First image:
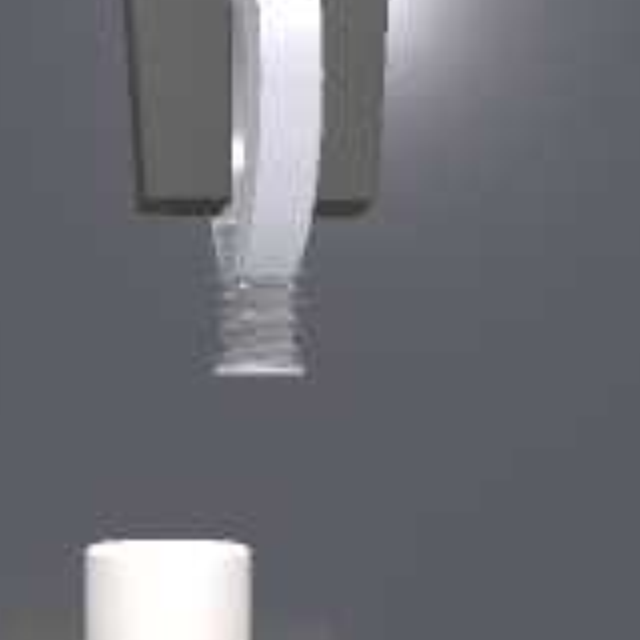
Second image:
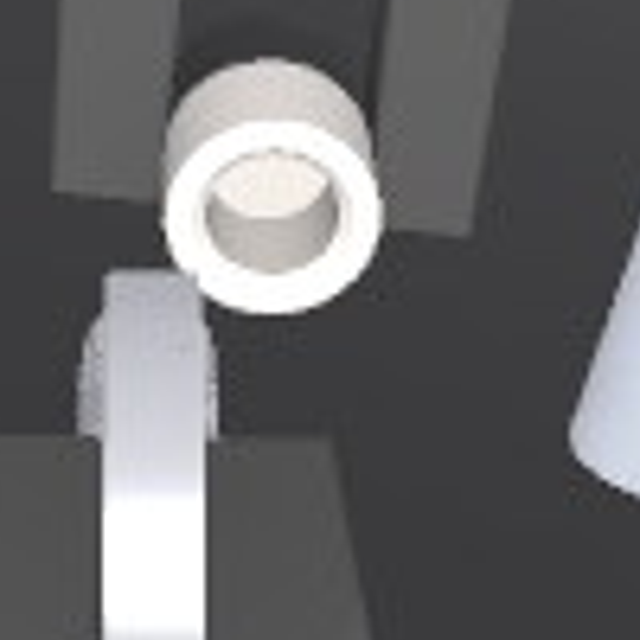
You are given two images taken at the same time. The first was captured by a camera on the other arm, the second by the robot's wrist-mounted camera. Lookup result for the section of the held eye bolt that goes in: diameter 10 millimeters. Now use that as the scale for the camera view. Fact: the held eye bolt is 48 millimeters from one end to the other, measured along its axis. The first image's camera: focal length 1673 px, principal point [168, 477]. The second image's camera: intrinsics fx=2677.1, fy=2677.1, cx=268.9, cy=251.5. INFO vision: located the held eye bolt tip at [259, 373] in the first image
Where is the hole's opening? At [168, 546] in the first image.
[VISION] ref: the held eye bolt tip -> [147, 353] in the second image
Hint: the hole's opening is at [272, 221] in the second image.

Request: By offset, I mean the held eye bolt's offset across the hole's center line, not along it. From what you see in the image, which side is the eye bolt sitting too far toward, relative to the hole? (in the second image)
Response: The left
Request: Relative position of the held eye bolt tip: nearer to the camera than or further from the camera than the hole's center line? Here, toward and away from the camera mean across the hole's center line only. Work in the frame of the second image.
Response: Further
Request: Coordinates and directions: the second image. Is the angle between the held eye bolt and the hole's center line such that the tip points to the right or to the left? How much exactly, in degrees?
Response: Left, 0.5°
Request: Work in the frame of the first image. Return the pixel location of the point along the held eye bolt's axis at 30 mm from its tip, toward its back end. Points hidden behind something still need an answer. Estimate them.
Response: [259, 89]
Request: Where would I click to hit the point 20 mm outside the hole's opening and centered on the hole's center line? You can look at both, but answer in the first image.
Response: [168, 358]
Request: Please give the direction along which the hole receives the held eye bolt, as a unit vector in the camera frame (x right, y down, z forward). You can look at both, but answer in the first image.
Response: [0.00, 1.00, 0.06]
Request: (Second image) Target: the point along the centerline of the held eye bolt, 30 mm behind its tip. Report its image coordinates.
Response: [150, 574]
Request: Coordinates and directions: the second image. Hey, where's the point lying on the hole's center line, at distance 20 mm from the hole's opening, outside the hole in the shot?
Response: [283, 343]
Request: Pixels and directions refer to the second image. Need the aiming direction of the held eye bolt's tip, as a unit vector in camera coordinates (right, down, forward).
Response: [-0.05, -0.44, 0.90]
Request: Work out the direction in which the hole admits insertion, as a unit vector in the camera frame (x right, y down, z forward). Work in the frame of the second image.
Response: [-0.04, -0.46, 0.89]
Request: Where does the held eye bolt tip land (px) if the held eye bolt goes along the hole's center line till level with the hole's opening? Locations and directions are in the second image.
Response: [148, 240]
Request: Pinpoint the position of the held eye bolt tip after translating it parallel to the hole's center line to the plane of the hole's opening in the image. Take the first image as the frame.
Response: [258, 544]
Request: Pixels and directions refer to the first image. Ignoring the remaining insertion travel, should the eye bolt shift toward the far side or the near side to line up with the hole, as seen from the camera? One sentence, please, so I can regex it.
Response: It should shift toward the near side.
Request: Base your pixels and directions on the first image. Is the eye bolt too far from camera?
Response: Yes
